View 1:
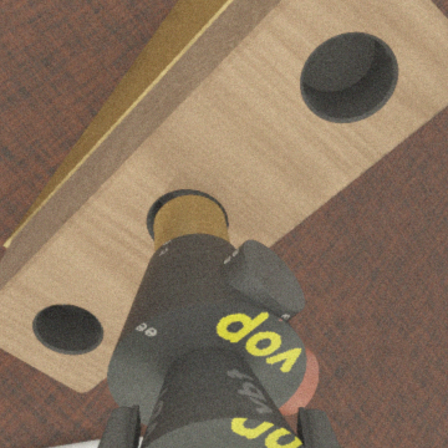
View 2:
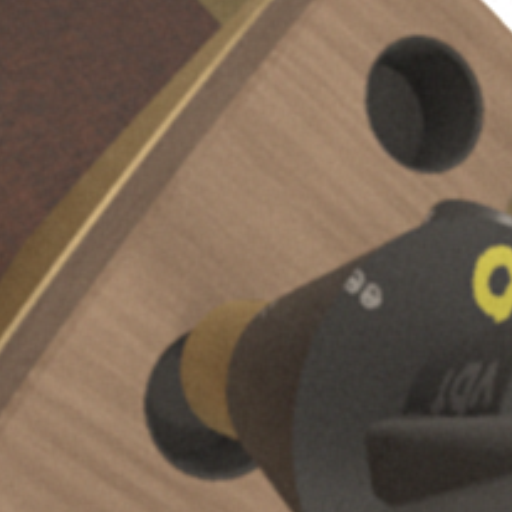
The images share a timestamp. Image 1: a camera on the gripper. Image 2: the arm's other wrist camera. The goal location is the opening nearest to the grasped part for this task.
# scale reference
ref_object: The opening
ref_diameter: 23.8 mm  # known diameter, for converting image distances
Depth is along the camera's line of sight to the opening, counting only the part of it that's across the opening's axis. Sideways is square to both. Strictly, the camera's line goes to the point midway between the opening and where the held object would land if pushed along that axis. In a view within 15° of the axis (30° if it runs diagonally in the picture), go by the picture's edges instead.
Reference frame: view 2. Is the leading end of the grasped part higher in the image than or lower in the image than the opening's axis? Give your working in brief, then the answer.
Tip at [241, 367], opening at [220, 403]
Gap along the axis ≈ 8.4 mm
Pushed straight in, it lands at [222, 361]
Its miss has a component of 39.8 px up in the image
Scale that way ≈ 6.21 px/mm
Offset = 39.8 / 6.21 = 6.4 mm
Answer: higher

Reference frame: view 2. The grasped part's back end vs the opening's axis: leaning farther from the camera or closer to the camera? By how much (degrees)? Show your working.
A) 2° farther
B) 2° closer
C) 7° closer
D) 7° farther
If it were straight, the grasped part would be seen about 21° from end-on
It's seen about 28° from end-on
Its back end leans 28 - 21 = 7° farther from the camera, so its tip points closer to the camera
Answer: D
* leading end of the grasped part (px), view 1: [189, 222]
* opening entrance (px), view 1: [187, 223]
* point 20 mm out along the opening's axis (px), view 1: [184, 266]
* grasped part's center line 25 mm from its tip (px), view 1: [196, 283]
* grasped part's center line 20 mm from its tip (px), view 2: [308, 383]
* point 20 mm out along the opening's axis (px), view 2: [267, 422]
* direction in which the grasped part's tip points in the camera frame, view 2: [-0.58, 0.00, 0.82]
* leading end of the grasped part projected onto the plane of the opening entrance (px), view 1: [190, 206]

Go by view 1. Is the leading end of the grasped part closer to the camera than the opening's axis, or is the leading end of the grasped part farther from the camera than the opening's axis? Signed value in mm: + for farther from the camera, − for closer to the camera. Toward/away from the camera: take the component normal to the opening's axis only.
-6.7

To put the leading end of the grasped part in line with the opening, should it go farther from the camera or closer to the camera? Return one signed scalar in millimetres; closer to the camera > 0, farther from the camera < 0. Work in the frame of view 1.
-6.7
